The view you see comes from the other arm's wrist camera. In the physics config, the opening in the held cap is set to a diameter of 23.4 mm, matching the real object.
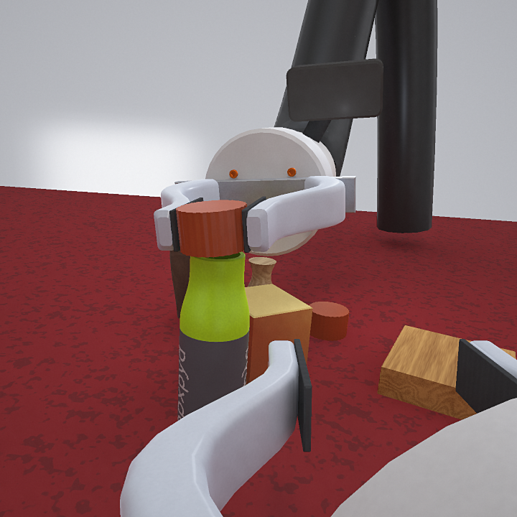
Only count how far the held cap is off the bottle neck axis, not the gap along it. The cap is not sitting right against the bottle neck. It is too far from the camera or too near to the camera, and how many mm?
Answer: Too near to the camera, by 2.7 mm.

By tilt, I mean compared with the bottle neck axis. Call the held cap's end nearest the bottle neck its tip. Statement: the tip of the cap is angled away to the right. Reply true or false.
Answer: true

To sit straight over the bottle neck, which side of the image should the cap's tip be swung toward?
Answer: Left

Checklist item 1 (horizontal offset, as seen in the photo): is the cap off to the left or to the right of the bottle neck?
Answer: Left
